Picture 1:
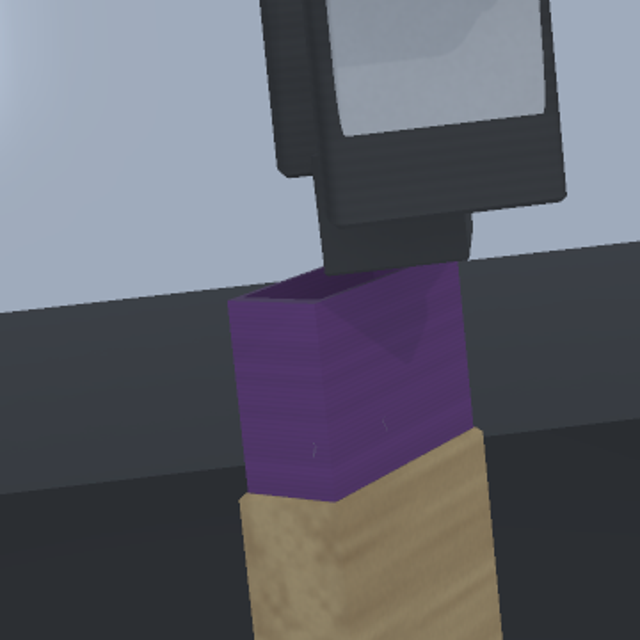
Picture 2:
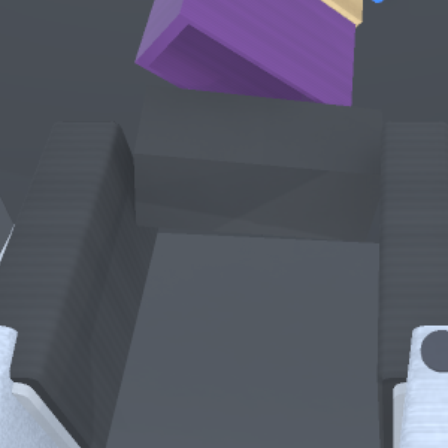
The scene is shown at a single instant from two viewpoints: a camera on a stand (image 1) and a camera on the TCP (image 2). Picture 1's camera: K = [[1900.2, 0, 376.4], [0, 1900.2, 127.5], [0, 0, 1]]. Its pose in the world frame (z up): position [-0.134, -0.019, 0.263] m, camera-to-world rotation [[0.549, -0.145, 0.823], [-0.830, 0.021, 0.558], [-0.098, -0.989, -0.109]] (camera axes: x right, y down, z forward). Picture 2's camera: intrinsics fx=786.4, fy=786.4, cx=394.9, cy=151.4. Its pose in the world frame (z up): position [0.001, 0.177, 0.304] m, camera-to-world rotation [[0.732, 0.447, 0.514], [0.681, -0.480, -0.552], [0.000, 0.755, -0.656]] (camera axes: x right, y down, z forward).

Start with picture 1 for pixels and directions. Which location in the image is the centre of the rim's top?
(346, 273)
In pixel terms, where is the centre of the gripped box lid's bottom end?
(404, 251)
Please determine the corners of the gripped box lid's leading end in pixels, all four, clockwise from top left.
(349, 243), (473, 229), (469, 260), (325, 276)
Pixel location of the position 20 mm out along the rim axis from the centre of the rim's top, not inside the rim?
(328, 99)
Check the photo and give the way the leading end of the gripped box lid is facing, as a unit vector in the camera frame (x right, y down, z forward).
[0.12, 0.99, 0.04]
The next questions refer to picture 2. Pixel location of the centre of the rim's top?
(246, 91)
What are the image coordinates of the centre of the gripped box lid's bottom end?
(262, 133)
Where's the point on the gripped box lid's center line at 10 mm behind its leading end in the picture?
(260, 185)
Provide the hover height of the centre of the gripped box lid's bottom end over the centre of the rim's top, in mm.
1.5
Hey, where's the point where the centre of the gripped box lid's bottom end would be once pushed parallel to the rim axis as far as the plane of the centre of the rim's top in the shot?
(263, 126)
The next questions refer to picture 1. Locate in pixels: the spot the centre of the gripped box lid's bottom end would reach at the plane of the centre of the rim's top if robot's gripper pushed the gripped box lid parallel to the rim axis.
(406, 263)
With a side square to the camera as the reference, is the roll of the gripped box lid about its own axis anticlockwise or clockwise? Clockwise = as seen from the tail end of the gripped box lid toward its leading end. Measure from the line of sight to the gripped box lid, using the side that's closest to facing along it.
Clockwise
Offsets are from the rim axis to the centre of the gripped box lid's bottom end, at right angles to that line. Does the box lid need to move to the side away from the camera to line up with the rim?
No
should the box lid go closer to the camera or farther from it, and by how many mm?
closer to the camera, 2.6 mm
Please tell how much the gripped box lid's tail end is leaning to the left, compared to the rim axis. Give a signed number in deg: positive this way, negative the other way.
1.3
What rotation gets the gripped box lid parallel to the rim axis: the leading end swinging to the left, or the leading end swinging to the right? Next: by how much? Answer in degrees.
1.3° left
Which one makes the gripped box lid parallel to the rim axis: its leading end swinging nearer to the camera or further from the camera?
Further
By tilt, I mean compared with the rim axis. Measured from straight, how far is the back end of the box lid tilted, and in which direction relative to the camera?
4.0°, away from the camera
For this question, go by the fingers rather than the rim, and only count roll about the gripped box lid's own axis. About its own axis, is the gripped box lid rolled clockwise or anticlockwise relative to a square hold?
Clockwise
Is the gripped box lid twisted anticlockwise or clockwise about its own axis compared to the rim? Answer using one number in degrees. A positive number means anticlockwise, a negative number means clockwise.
30.3
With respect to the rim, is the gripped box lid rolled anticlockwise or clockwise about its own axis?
Anticlockwise
